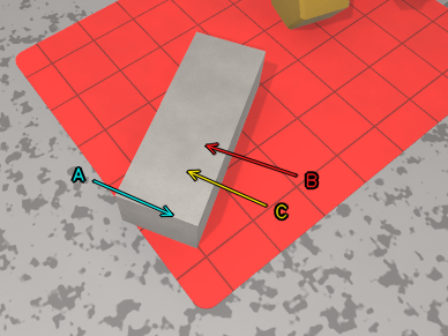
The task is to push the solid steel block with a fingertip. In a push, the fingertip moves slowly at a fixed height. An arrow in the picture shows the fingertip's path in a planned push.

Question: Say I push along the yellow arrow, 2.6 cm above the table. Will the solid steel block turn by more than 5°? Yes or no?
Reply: Yes
